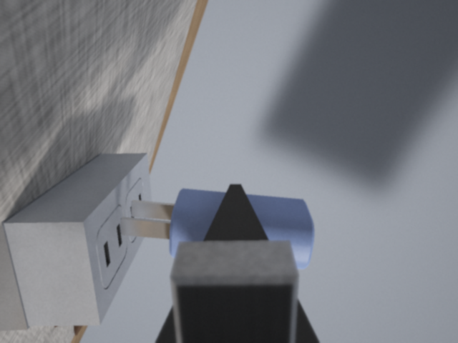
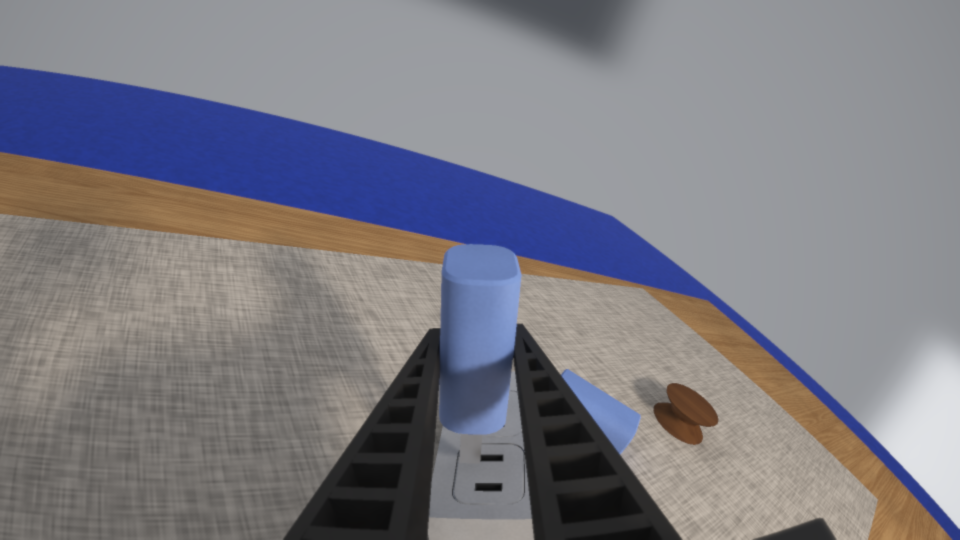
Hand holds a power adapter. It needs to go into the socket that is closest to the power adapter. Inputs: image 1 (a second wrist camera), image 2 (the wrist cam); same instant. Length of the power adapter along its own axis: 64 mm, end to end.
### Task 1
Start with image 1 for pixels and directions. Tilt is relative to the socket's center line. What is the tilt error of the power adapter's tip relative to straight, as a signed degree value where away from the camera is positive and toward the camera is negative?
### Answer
-3°

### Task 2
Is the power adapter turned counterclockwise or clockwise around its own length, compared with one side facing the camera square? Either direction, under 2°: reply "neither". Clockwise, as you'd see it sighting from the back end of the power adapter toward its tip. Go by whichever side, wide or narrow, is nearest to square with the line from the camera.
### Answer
counterclockwise

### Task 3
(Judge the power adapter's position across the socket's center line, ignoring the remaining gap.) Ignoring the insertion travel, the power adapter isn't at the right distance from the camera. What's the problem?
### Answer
It's too far from the camera.

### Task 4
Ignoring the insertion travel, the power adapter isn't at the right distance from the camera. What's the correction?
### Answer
Bring it closer to the camera.

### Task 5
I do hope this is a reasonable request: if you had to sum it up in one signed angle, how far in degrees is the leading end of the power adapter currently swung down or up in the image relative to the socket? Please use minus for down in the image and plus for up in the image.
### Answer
+6°

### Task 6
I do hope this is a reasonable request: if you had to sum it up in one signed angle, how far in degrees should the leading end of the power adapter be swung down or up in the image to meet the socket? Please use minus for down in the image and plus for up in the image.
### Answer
-6°

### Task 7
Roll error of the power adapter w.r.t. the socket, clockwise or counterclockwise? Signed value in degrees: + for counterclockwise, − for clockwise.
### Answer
4

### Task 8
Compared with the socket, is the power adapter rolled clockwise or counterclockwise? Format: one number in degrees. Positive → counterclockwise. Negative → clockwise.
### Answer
4
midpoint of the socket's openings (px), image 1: [113, 244]
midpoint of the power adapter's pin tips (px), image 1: [126, 216]
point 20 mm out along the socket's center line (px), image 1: [172, 243]
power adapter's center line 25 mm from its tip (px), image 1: [196, 222]
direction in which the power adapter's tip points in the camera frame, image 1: [-1.00, -0.09, -0.01]
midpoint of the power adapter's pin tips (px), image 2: [469, 448]
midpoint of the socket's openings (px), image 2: [489, 472]
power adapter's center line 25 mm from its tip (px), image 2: [473, 387]
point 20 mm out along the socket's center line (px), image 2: [486, 424]
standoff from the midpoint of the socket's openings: 3 mm
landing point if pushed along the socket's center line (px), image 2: [470, 454]
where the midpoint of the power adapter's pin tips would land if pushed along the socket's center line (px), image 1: [118, 216]

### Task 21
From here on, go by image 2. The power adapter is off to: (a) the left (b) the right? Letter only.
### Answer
a

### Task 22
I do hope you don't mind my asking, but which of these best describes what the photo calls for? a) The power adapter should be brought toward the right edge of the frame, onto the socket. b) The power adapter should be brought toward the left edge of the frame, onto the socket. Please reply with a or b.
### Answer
a

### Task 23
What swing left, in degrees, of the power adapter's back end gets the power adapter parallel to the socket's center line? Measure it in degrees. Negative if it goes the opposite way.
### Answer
6

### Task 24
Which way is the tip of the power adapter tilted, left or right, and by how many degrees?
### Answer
Left, 6 degrees
